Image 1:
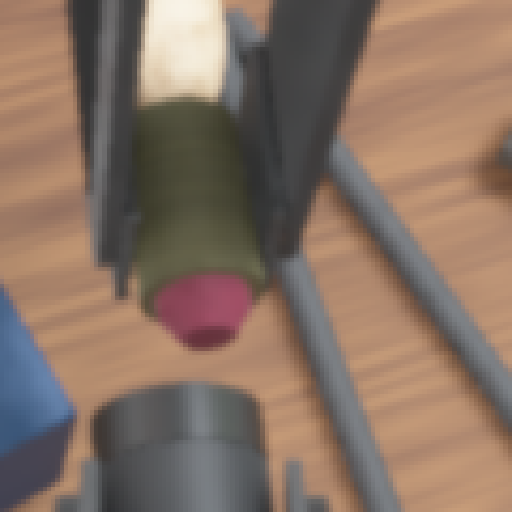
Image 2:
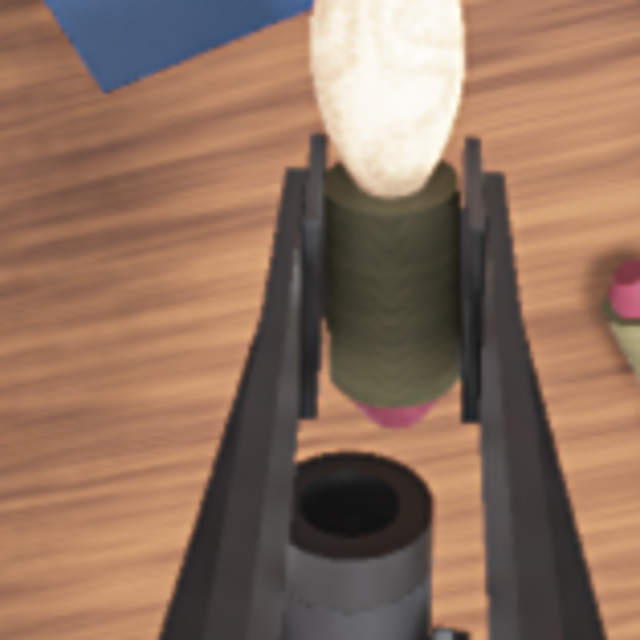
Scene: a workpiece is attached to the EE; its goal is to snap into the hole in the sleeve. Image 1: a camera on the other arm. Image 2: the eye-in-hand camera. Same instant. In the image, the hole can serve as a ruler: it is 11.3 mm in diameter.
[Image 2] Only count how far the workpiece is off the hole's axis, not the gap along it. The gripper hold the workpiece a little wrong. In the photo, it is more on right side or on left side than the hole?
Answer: Right side

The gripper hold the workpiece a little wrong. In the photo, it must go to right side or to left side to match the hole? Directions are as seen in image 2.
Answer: Left side

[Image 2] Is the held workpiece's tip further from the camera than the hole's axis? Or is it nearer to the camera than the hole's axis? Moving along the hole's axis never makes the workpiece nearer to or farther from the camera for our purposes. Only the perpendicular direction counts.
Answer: Further

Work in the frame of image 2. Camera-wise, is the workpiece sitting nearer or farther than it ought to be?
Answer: farther

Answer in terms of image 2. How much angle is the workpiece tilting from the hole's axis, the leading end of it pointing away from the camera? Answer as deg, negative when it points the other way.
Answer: -1

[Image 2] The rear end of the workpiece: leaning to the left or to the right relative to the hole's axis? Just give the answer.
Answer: Left

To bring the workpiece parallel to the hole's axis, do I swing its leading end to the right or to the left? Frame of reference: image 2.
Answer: Left
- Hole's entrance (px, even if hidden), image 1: (175, 418)
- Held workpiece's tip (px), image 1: (209, 338)
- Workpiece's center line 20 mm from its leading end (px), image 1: (184, 187)
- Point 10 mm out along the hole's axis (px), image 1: (167, 335)
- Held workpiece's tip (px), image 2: (396, 411)
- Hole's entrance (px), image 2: (349, 503)
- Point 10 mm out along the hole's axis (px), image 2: (351, 425)
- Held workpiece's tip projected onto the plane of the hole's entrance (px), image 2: (394, 492)
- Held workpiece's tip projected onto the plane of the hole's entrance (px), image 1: (218, 424)
